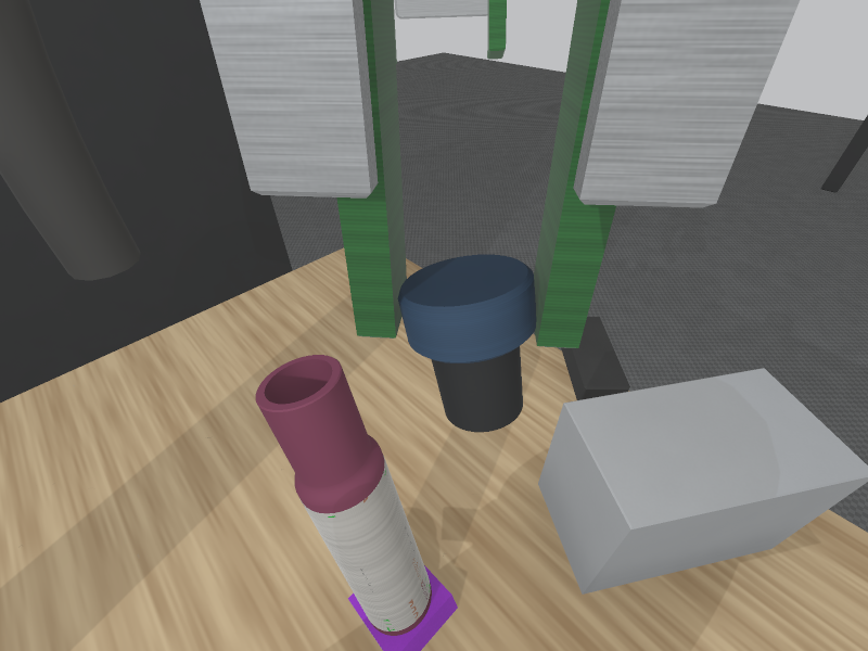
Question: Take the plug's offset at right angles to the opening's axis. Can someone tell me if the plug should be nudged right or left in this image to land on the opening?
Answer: It should be nudged left.
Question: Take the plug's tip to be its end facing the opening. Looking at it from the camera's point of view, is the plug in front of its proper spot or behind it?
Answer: front
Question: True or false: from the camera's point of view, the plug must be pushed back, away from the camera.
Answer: True
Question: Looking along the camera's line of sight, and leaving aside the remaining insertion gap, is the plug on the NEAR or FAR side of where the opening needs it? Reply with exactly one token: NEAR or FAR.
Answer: NEAR
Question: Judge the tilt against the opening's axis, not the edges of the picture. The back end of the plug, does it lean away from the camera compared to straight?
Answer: Yes
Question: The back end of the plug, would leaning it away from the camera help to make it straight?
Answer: No
